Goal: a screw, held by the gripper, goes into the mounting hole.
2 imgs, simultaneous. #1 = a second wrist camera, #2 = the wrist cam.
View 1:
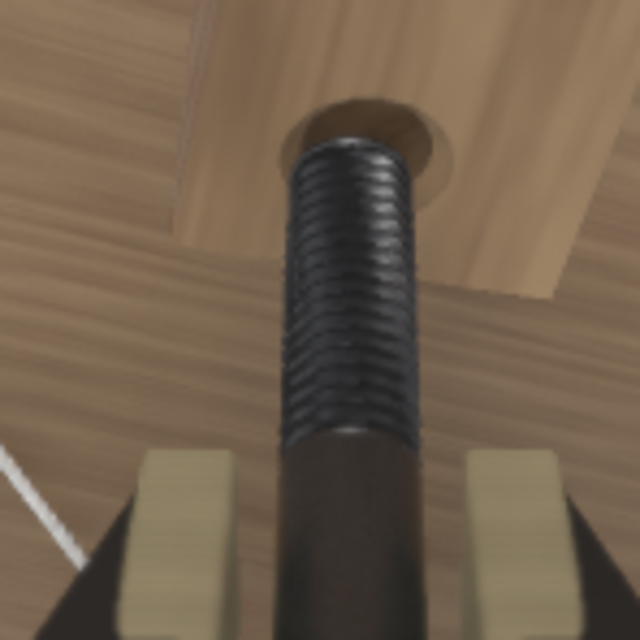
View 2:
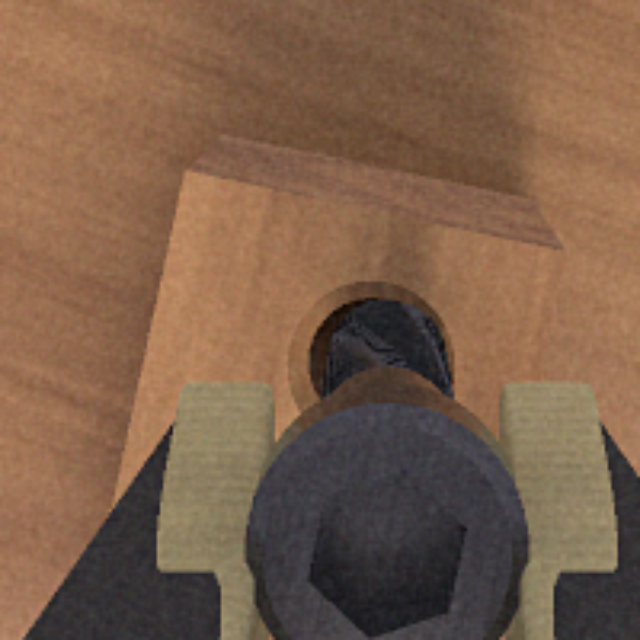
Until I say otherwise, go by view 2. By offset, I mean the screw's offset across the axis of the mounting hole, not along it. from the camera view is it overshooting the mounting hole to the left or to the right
to the right
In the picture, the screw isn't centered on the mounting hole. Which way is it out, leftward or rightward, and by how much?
Rightward, 1.6 mm
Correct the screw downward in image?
Yes
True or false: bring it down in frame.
True
